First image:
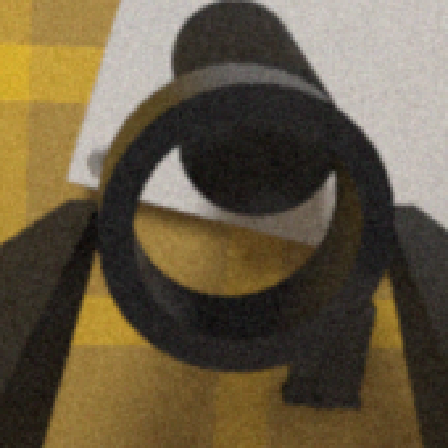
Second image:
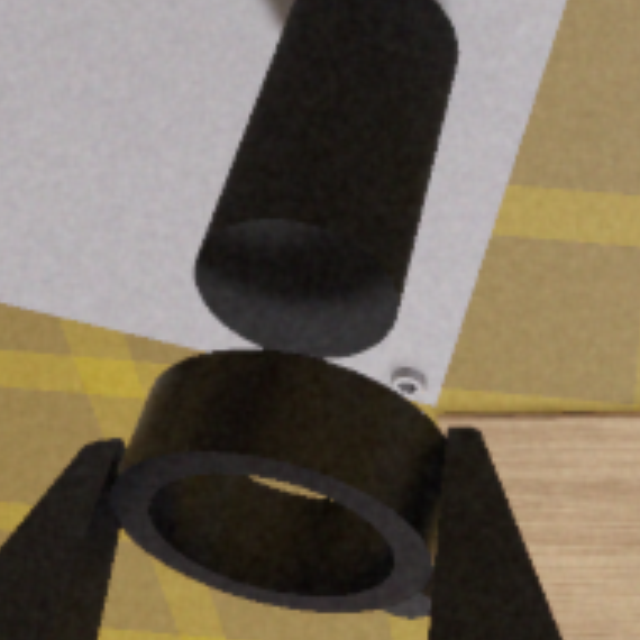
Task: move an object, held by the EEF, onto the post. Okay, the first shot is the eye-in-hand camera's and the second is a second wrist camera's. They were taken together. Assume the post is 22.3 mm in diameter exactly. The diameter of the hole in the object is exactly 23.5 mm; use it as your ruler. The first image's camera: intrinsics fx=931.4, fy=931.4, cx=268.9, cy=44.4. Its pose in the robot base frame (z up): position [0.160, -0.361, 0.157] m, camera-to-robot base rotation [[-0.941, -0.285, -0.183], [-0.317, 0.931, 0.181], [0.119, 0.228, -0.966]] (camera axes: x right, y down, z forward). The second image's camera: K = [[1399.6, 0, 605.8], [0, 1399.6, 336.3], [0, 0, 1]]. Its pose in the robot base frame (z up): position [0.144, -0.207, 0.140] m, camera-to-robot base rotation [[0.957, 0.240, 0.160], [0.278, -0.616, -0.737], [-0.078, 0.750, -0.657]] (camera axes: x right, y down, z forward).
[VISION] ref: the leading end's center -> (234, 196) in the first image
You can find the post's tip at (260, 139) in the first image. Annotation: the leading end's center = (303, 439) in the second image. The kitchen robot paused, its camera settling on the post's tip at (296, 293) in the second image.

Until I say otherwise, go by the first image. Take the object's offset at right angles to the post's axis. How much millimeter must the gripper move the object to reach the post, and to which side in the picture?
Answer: 4.9 mm to the right

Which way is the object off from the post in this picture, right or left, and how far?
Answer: Left, 4.9 mm

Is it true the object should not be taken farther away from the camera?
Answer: No

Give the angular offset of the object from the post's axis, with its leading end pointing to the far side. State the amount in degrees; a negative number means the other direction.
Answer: 3.5

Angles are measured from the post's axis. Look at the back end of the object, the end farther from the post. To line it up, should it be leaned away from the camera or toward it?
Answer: Away

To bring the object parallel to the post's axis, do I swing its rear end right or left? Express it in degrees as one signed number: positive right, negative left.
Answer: -4.4

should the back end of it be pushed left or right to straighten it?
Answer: left
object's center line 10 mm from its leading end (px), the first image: (248, 226)
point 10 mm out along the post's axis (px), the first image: (269, 166)
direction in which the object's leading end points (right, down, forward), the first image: [-0.18, -0.15, 0.97]
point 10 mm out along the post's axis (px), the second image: (275, 363)
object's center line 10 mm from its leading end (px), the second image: (276, 527)
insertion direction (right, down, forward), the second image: [0.08, -0.75, 0.66]
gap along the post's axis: 19.5 mm
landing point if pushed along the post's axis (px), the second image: (343, 295)
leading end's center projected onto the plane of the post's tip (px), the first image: (222, 140)

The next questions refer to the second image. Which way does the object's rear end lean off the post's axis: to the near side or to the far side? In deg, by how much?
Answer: 5.4° to the far side
